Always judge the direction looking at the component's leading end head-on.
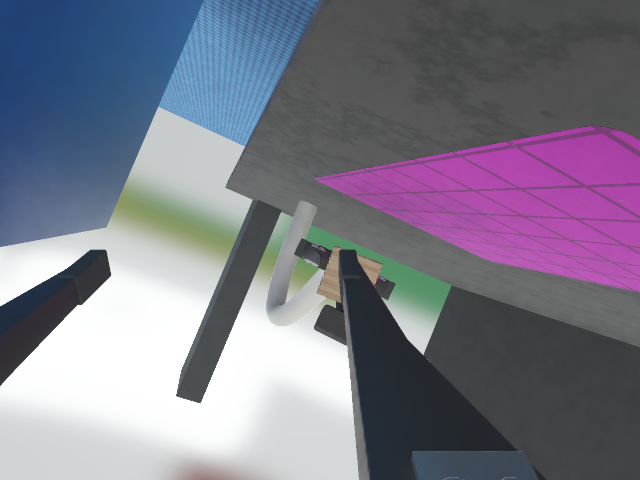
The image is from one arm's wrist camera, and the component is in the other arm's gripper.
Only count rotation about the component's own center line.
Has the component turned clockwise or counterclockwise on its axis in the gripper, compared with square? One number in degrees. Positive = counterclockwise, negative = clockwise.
+5
